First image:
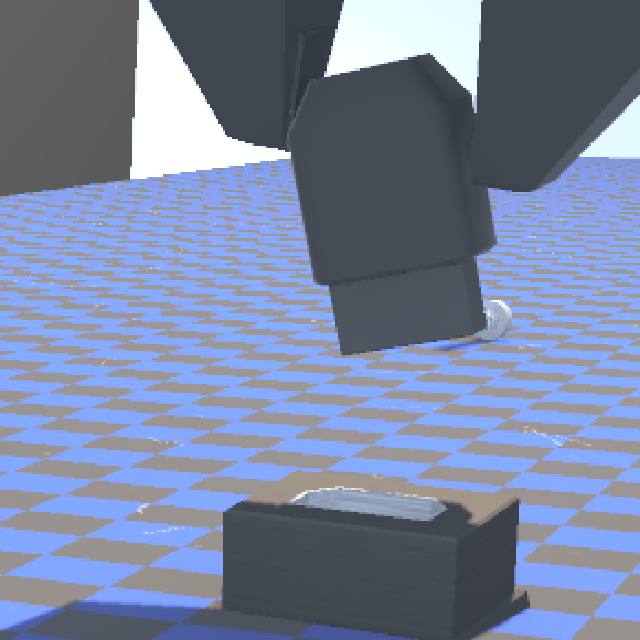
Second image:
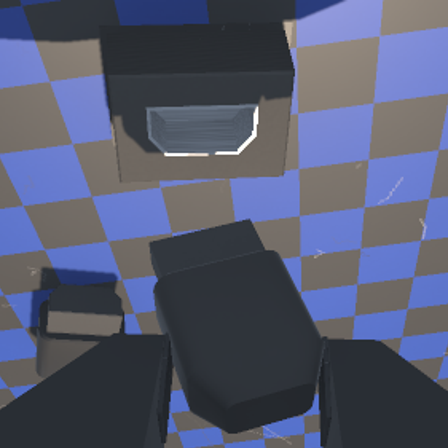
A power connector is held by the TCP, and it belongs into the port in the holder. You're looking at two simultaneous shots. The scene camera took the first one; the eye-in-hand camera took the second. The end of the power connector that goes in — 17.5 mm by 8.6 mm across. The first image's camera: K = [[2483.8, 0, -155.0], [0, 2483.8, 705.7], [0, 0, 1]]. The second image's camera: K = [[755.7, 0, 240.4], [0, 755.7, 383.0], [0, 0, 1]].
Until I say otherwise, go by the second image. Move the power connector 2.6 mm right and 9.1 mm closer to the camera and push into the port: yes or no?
No. Swing the power connector's back end 13 degrees left, pivoting on its tip. Then make that move, and guide it straight in.
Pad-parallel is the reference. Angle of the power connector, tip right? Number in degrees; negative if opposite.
-20
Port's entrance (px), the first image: [371, 502]
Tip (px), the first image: [418, 340]
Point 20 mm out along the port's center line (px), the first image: [376, 346]
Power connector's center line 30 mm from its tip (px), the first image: [376, 102]
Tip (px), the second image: [200, 247]
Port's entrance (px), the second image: [202, 131]
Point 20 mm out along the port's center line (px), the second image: [212, 209]
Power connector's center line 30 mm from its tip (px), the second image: [260, 385]
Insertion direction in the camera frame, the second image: [-0.10, -0.81, 0.57]
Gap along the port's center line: 19.1 mm
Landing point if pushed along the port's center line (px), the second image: [192, 174]
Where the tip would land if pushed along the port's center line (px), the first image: [412, 486]
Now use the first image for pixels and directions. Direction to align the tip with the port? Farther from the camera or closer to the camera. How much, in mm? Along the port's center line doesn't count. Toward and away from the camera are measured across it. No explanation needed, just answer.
Closer, 7.9 mm
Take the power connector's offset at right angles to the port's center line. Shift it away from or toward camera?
Toward
